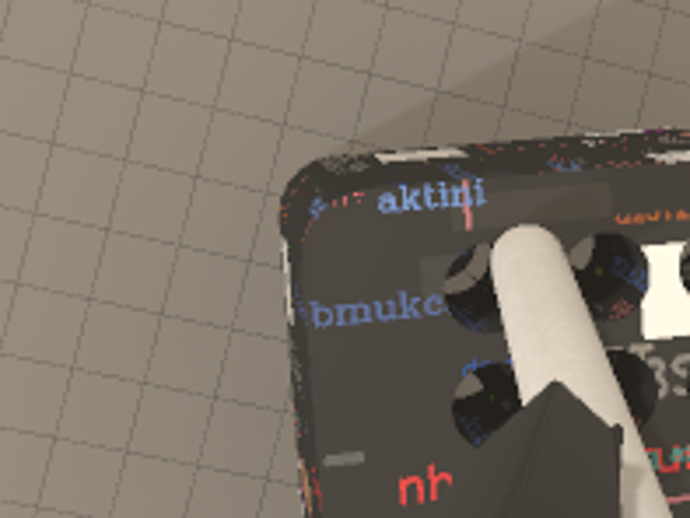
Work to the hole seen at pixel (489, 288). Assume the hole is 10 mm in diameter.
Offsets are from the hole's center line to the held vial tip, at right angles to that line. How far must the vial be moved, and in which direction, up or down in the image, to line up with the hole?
3.5 mm down
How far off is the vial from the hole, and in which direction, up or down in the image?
3.5 mm up
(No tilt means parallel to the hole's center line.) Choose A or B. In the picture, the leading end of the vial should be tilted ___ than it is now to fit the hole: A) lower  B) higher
A
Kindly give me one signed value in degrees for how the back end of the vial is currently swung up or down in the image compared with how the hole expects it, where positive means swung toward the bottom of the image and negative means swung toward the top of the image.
+5°
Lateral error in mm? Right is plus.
3.6 mm
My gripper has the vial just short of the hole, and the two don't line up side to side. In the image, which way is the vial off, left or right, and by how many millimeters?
Right, 3.6 mm
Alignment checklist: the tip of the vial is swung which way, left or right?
right
